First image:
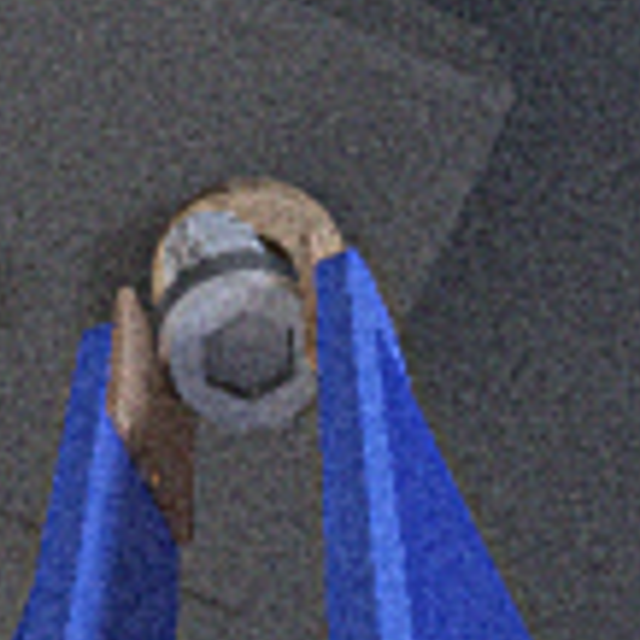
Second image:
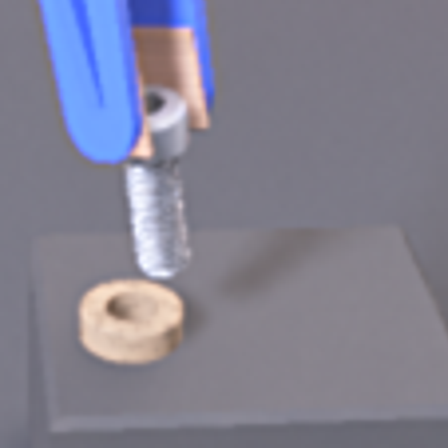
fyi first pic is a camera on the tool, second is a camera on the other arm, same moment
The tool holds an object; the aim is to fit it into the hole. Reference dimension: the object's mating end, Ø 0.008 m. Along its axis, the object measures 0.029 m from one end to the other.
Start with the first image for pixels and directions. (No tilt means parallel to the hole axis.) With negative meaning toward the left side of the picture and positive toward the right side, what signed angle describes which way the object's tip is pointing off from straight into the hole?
-9°
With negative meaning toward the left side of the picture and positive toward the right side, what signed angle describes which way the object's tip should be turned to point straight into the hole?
+9°
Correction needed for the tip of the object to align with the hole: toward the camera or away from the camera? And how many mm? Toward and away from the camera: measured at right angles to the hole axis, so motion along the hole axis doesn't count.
4.6 mm away
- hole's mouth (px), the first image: (247, 280)
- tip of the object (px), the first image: (210, 253)
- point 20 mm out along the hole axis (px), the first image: (231, 347)
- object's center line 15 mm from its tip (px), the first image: (229, 303)
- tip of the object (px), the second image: (164, 262)
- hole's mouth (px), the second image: (132, 306)
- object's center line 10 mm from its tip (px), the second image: (157, 209)
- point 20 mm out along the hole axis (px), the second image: (136, 197)
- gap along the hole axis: 10.5 mm
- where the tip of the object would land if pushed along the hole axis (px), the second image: (161, 318)
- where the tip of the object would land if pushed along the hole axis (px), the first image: (219, 223)
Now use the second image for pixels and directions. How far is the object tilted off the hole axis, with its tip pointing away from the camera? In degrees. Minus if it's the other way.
5
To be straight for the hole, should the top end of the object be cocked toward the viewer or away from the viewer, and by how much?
Away from the viewer, 5°
